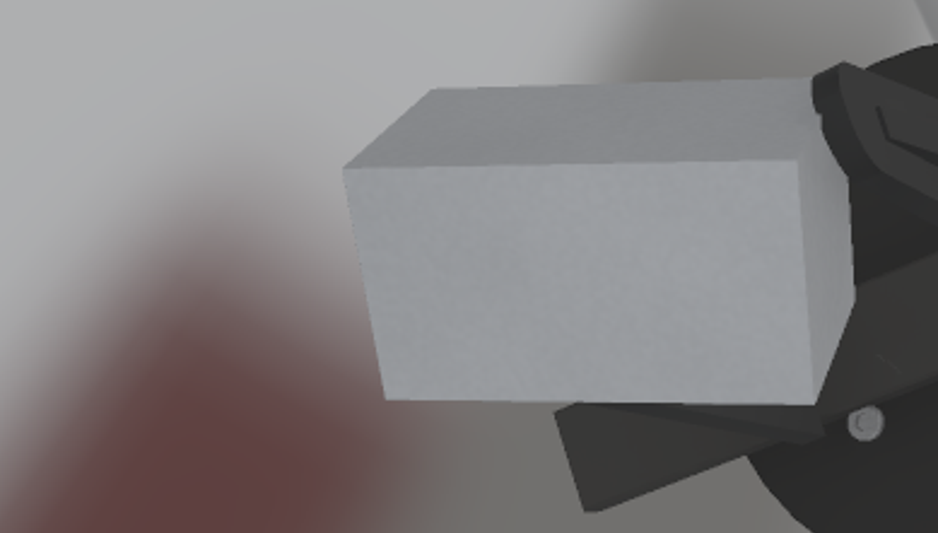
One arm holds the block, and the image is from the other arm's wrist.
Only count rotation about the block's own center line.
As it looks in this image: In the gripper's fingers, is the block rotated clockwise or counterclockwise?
Clockwise
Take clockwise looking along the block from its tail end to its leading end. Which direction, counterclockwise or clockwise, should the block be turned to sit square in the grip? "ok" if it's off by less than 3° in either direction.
Clockwise
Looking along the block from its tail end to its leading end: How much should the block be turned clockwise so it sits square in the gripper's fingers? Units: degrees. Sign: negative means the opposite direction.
23
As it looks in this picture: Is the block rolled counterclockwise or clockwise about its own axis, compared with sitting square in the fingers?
Clockwise
